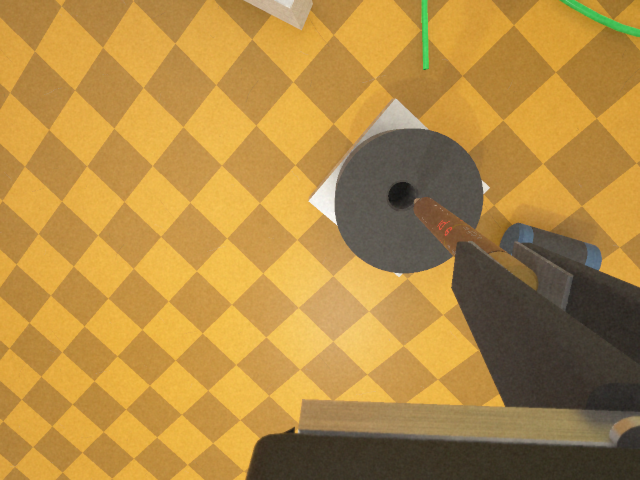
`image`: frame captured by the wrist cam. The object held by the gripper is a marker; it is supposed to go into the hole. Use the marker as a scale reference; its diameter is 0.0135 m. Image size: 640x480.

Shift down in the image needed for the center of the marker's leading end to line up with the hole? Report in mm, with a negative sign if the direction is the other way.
-2
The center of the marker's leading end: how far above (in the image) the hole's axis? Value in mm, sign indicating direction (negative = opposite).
-2
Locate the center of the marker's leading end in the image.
[414, 199]
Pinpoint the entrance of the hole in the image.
[402, 195]
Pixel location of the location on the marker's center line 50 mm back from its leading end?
[434, 216]
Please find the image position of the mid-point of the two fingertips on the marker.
[489, 265]
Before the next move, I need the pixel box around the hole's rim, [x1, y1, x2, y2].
[388, 182, 416, 209]
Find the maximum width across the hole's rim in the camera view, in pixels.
28 px
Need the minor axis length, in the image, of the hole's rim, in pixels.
26 px
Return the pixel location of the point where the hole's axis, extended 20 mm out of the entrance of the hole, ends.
[407, 201]
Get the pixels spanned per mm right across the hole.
1.5
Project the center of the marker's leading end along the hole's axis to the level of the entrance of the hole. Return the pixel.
[414, 199]
